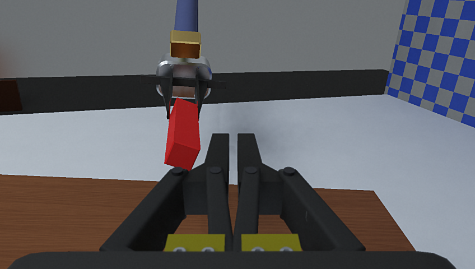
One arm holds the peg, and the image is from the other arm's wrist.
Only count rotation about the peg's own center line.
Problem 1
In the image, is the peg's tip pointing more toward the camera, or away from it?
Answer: toward

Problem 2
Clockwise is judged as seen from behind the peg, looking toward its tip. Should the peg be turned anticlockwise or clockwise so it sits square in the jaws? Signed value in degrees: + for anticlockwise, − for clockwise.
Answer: -18
